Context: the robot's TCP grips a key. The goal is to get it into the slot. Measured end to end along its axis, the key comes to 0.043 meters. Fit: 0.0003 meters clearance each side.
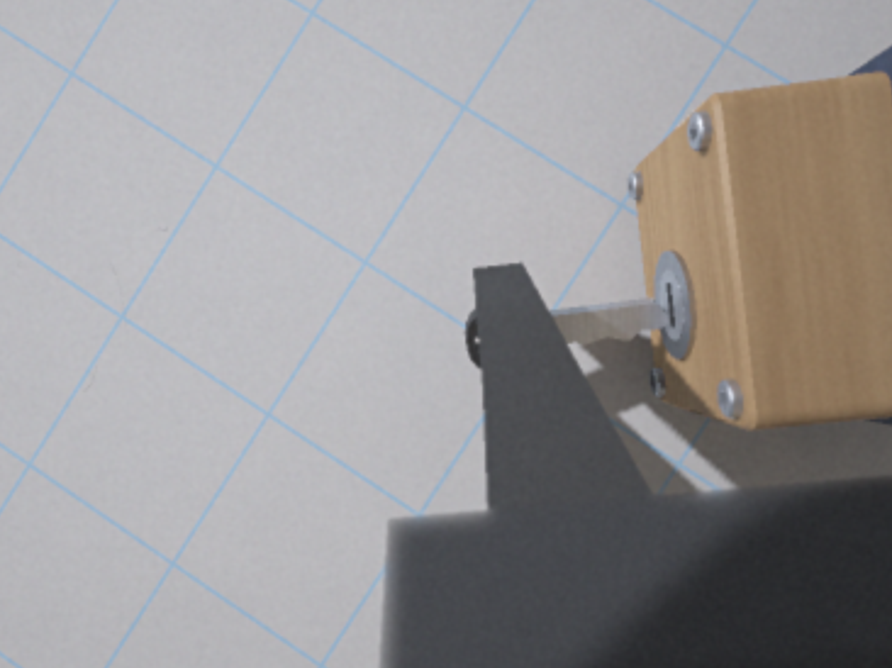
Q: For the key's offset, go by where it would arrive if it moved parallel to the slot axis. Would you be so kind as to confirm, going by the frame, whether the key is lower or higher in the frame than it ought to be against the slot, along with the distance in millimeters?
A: Lower, 2.4 mm
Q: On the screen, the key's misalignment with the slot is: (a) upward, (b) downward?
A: (b) downward
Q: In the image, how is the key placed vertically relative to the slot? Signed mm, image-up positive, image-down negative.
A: -2.4 mm
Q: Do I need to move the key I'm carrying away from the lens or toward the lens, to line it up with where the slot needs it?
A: I need to move it toward the lens.
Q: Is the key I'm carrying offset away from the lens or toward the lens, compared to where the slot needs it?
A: It's offset away from the lens.
